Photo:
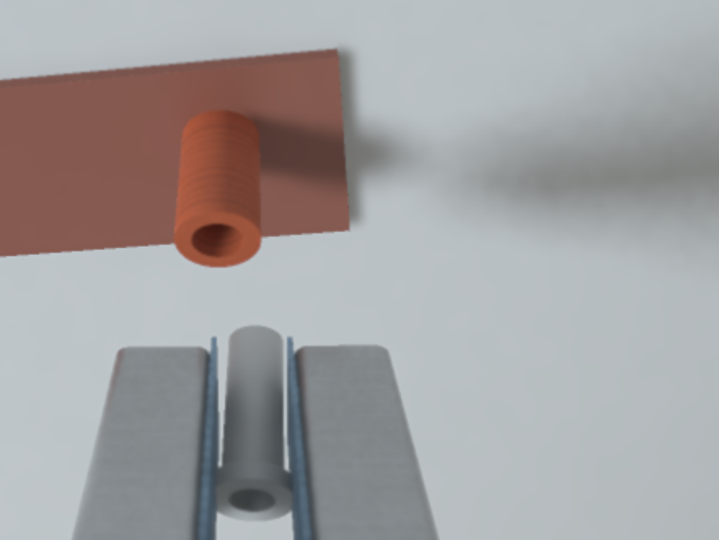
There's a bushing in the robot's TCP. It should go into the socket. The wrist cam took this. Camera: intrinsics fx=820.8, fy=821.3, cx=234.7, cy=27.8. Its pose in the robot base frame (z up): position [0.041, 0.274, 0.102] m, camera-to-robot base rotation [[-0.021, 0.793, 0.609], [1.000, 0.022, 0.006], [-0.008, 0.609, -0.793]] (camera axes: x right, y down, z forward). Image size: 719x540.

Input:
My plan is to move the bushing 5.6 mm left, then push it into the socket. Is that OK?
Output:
No. Swing the bushing's rear end 2 degrees right and 3 degrees to the far side, pivoting on its leading end. Then make that move, and guide it straight in.
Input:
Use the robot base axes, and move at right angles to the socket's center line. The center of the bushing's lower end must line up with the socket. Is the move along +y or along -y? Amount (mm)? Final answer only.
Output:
-y, 5.6 mm
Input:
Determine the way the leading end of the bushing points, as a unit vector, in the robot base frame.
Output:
[0.04, 0.04, -1.00]
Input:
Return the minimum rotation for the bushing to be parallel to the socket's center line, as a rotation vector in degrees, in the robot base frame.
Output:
[-2, 3, 0]
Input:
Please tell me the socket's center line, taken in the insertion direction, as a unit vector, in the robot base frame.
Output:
[0.00, 0.00, -1.00]
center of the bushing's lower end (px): (255, 342)
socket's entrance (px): (217, 240)
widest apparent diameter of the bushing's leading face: 55 px
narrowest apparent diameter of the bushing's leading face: 33 px
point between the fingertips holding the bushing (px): (252, 390)
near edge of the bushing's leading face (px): (256, 325)
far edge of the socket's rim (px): (217, 257)
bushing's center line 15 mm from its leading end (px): (253, 453)
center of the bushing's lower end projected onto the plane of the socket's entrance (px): (254, 242)
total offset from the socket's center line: 5.6 mm
